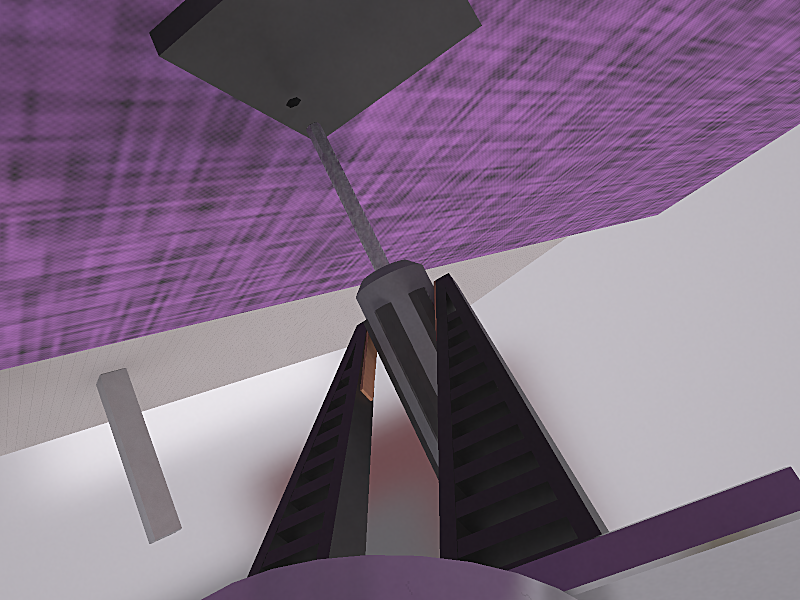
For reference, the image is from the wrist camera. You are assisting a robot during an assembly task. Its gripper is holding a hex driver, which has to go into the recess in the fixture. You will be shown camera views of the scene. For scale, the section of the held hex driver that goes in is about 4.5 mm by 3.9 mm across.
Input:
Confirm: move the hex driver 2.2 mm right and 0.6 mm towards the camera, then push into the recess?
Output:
No. That move goes the wrong way. Tilt the hex driver's rear end 2° towards the camera, pivoting on its tip. Move the hex driver 2.2 mm left and 0.6 mm towards the camera. Then slide it straight in.
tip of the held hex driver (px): [312, 126]
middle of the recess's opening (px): [293, 102]
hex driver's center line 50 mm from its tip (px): [386, 276]
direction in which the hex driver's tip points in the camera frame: [-0.44, -0.88, 0.18]

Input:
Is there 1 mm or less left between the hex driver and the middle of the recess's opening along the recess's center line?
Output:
no
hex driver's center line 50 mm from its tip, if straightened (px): [383, 275]
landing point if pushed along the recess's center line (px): [300, 100]
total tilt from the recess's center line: 3°
